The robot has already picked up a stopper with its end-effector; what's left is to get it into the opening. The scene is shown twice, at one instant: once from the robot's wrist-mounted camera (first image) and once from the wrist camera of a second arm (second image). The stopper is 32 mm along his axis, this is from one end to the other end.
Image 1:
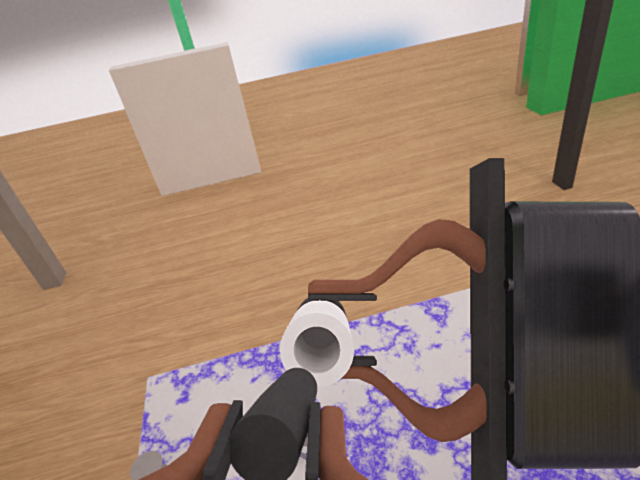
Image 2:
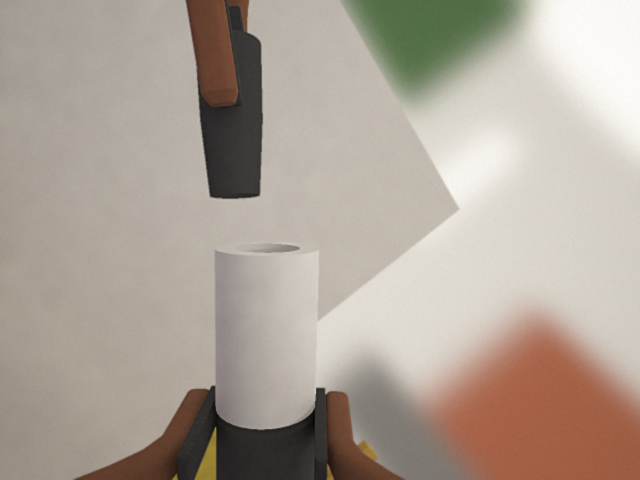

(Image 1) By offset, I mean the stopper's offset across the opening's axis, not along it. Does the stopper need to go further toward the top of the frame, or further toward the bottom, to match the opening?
Further toward the top

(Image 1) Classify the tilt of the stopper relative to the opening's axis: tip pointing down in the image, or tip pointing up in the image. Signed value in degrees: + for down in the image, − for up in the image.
-4

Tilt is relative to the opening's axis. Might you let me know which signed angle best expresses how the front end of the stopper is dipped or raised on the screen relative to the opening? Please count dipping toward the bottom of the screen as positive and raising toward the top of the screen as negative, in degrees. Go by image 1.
-4°

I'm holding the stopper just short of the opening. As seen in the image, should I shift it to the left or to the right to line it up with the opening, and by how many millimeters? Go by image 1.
To the right, 5 mm

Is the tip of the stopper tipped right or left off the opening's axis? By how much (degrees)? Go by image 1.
8° right

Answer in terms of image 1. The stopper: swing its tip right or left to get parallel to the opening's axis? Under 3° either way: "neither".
Left
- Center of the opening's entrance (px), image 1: [316, 350]
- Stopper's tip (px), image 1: [297, 387]
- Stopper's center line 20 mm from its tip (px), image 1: [278, 421]
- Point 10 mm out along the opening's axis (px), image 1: [315, 358]
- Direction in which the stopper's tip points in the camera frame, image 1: [0.16, -0.04, 0.99]
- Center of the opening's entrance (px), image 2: [267, 247]
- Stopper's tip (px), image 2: [235, 196]
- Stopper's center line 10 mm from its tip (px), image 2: [233, 148]
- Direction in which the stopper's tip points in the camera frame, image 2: [0.05, 1.00, -0.01]
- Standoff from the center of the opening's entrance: 10 mm
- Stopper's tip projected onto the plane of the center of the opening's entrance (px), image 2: [235, 244]
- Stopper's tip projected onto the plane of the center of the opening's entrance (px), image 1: [300, 376]

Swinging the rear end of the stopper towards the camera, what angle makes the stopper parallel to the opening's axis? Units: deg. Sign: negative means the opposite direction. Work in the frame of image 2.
+8
